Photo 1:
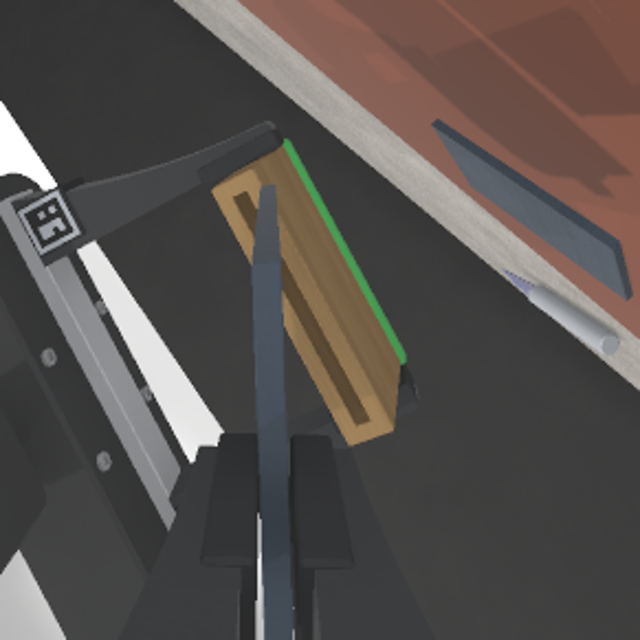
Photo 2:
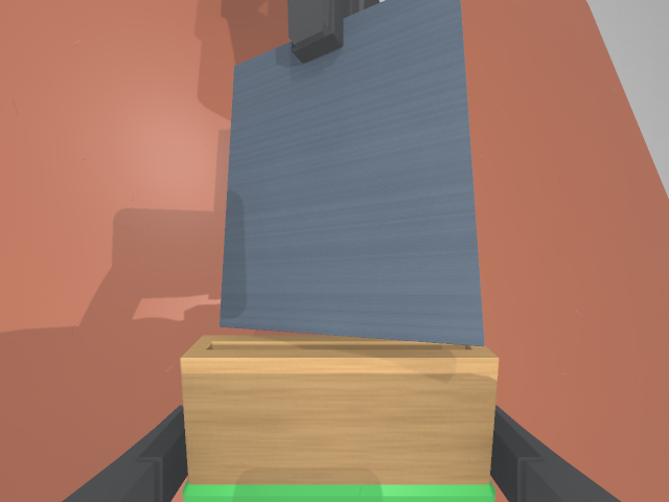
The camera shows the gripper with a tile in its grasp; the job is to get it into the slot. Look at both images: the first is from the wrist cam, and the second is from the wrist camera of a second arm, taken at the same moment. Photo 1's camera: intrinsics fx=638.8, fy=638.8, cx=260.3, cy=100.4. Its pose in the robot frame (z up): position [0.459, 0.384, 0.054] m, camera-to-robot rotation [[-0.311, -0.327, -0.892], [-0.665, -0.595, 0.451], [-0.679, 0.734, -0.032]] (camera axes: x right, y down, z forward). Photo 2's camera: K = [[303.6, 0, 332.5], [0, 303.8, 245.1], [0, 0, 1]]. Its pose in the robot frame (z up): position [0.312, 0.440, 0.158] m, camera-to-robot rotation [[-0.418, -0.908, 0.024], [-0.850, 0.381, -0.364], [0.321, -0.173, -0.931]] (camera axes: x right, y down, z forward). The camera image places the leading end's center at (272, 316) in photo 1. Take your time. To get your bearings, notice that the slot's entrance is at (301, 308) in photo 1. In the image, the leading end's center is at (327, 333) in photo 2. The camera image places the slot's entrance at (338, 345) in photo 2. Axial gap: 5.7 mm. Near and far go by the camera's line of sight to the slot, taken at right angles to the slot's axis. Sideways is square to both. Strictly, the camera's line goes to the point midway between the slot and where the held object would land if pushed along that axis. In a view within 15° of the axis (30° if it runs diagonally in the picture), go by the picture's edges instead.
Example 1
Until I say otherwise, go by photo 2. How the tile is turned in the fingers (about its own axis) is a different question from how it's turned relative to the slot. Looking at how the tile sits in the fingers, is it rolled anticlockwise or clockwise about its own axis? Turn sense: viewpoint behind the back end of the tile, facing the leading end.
Anticlockwise
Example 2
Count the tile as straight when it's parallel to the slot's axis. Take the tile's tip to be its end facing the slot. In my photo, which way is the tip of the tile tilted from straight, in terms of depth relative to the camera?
Toward the camera
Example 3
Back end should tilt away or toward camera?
toward
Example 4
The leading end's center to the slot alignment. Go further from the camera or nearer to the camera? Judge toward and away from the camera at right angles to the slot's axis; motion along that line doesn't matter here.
Further
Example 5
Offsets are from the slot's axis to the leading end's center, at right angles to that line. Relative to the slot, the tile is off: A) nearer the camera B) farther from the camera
A
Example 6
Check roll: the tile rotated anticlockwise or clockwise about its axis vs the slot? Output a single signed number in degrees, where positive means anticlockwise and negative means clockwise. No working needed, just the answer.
-27
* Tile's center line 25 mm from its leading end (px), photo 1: (272, 354)
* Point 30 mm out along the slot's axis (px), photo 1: (273, 368)
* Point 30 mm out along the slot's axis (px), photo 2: (339, 230)
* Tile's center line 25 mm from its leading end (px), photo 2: (328, 231)
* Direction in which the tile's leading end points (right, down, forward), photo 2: [0.00, 0.99, -0.15]
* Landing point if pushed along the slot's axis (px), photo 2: (327, 356)
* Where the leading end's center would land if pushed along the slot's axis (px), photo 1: (277, 307)
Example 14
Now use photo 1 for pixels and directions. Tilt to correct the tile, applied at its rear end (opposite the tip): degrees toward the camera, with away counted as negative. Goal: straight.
-13°
